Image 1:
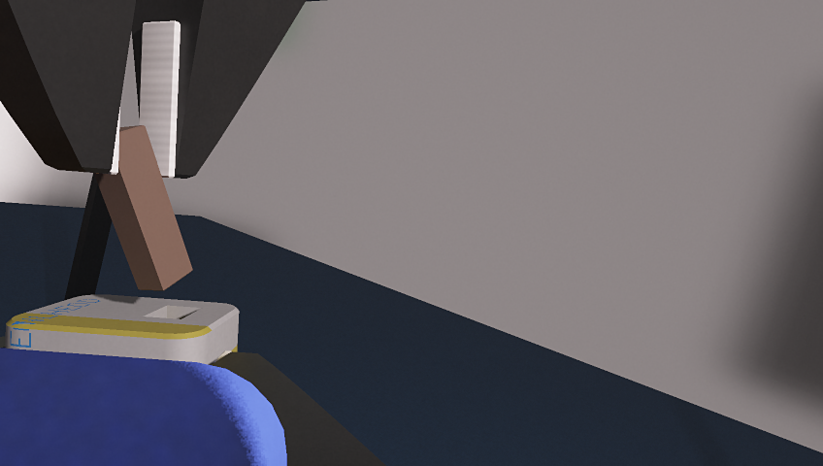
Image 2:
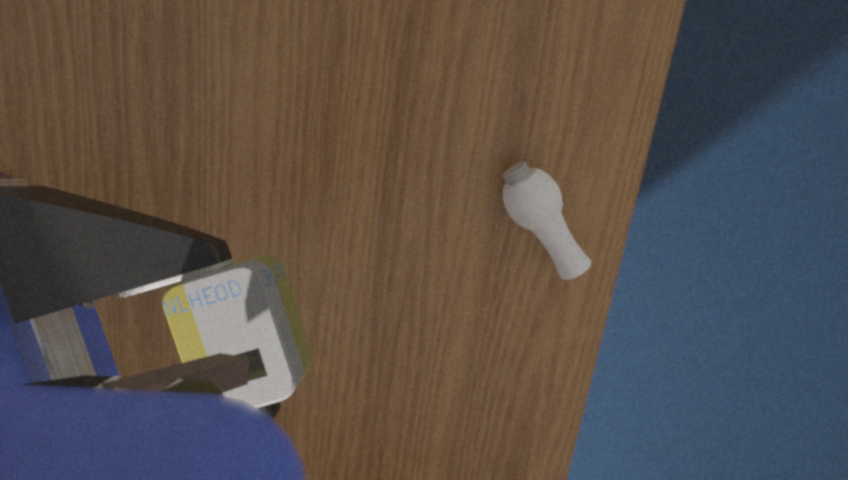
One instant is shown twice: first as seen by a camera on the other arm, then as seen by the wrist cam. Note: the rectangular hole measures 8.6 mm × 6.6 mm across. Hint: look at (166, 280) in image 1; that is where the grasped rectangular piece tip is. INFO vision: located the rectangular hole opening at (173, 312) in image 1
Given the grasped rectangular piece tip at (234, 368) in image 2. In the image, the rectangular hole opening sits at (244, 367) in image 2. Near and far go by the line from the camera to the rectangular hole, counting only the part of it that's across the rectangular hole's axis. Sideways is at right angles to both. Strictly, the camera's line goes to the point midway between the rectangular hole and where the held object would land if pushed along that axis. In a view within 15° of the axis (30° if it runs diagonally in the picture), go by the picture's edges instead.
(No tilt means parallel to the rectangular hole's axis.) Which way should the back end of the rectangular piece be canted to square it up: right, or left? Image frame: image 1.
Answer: It should be canted right.
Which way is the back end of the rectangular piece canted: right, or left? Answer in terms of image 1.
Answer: It's canted left.
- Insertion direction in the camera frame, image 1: [-0.07, 0.99, 0.07]
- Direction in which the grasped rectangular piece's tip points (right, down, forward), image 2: [0.37, 0.02, 0.93]
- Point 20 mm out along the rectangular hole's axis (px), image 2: (205, 405)
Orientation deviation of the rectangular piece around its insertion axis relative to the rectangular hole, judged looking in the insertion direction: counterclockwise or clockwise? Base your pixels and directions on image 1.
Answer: clockwise
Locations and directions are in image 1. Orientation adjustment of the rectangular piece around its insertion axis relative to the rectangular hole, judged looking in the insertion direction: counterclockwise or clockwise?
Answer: counterclockwise
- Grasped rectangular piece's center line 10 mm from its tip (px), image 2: (198, 379)
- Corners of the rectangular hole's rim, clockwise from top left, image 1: (142, 316), (167, 305), (202, 307), (181, 319)
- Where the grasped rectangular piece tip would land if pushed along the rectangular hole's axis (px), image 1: (165, 310)
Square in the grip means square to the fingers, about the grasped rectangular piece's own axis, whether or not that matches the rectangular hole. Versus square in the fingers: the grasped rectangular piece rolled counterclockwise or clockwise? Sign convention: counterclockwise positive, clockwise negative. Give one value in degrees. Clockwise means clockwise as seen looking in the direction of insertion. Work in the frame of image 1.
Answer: 0
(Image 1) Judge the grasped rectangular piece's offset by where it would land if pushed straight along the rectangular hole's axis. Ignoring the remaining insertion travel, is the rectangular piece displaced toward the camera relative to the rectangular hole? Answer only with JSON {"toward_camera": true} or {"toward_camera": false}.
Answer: {"toward_camera": false}
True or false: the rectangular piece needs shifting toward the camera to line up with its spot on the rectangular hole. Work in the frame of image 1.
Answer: True
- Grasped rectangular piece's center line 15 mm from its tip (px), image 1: (138, 201)
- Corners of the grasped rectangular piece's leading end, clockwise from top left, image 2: (221, 352), (249, 357), (248, 383), (220, 378)
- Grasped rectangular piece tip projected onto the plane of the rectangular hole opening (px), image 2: (244, 359)
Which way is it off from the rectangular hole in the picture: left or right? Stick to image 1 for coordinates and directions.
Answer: Left
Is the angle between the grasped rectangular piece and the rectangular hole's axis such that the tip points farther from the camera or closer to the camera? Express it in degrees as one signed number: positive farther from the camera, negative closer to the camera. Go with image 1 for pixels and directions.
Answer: 12
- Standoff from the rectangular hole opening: 5.5 mm
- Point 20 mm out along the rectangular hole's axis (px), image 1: (178, 200)
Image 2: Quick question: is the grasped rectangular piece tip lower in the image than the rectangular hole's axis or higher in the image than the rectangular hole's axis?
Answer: Higher
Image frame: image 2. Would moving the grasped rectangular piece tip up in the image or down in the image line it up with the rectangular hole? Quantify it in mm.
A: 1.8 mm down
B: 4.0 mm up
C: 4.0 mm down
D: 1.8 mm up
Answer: A
